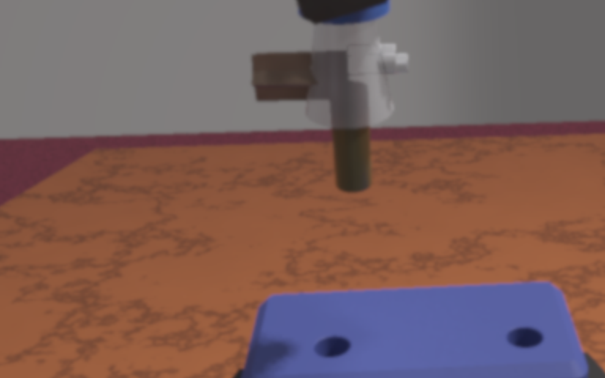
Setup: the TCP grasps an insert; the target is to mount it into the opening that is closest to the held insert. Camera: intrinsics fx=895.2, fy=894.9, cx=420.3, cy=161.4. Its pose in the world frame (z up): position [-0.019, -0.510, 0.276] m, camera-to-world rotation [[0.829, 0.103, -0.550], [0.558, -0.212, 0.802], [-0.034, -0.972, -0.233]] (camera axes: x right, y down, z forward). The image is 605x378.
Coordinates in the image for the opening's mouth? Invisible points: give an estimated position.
[331, 346]

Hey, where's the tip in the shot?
[353, 184]

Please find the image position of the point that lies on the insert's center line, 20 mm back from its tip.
[345, 42]

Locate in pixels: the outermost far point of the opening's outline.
[331, 335]

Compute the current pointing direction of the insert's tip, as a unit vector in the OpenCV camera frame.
[0.01, 0.89, 0.46]

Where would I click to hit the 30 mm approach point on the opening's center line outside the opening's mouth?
[315, 152]

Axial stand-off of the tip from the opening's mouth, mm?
25 mm

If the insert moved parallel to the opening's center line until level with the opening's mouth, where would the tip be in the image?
[364, 338]

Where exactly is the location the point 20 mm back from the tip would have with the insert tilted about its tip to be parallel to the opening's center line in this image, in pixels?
[343, 38]

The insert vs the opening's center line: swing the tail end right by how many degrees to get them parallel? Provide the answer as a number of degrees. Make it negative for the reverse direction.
-1

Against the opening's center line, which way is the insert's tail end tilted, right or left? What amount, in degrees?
right, 1°

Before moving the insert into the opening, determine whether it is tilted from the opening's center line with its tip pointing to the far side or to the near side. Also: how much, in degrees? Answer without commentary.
far side, 4°

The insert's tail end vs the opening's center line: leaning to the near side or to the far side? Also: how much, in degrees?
near side, 4°

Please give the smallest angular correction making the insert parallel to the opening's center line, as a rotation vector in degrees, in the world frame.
[-3, -3, 0]

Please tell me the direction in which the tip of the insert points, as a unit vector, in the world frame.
[-0.15, 0.19, -0.97]

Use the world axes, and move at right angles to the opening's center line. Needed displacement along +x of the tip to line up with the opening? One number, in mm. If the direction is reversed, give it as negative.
-3

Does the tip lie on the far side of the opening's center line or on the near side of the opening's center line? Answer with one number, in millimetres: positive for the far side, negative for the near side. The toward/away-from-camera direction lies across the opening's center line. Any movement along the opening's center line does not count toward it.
1

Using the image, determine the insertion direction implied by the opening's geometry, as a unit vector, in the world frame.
[-0.09, 0.14, -0.99]

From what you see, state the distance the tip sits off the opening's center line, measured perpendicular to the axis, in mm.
5 mm
